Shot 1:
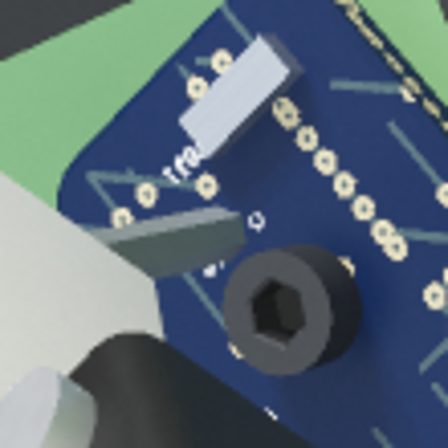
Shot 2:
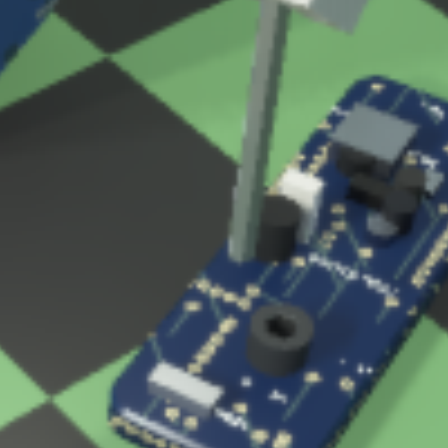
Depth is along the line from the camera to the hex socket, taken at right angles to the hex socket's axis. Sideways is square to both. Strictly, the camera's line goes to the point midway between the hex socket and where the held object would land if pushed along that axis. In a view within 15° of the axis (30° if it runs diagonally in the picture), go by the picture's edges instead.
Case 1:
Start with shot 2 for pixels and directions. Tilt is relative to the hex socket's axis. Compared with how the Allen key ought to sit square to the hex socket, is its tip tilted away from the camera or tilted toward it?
Toward it

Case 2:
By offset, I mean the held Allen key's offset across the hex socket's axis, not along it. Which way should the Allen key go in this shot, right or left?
It should go right.

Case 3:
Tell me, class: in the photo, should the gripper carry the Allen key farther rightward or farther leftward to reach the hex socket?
It should carry it farther rightward.

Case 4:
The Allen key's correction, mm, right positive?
6.1 mm
